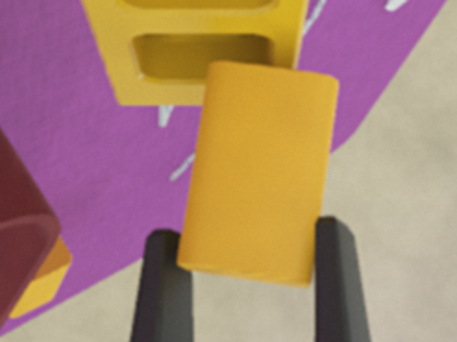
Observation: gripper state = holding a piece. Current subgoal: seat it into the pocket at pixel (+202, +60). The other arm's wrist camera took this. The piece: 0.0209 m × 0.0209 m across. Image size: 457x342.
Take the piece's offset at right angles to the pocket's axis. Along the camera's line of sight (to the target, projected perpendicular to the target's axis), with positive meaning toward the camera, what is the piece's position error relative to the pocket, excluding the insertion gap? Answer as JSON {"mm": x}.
{"mm": -4}

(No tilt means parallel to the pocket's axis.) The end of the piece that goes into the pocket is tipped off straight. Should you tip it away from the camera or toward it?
away

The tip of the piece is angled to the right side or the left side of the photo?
It is angled to the right side.

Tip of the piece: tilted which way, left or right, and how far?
9° to the right

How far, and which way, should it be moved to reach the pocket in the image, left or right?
12 mm left

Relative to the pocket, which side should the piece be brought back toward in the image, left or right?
Left
